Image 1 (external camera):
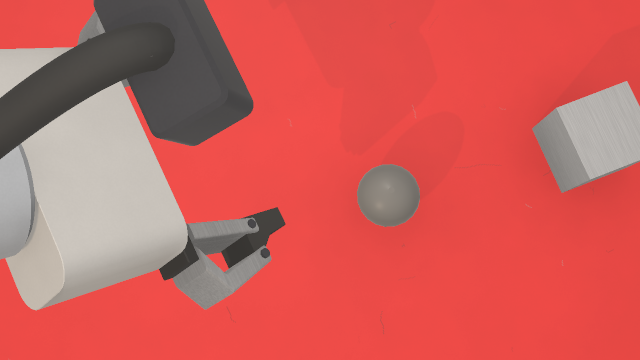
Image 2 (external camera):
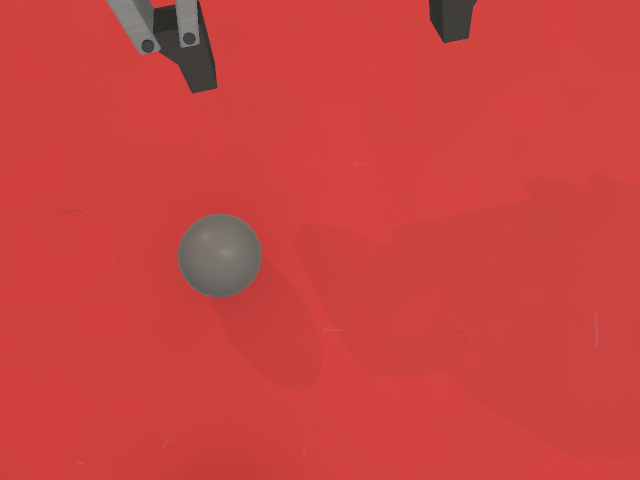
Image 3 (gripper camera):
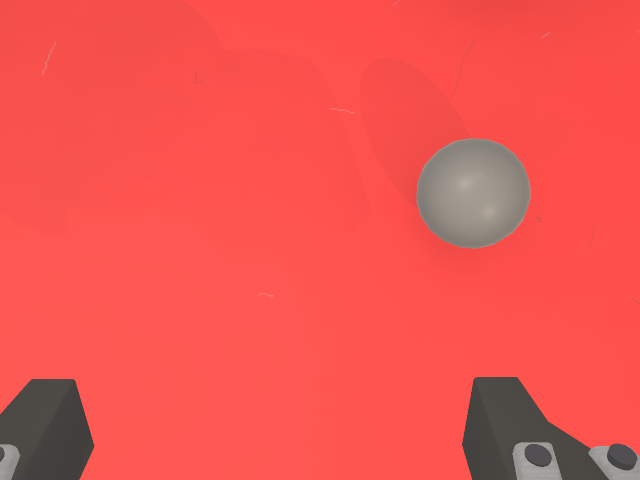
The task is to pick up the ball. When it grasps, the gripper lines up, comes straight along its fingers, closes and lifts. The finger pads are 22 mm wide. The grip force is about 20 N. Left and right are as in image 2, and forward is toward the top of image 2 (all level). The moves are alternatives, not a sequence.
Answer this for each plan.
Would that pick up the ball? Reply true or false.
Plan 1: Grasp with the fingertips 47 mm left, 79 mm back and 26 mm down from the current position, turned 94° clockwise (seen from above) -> true
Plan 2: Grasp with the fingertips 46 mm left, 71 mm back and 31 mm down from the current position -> true
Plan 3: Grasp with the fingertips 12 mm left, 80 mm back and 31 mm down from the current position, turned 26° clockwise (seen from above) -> false
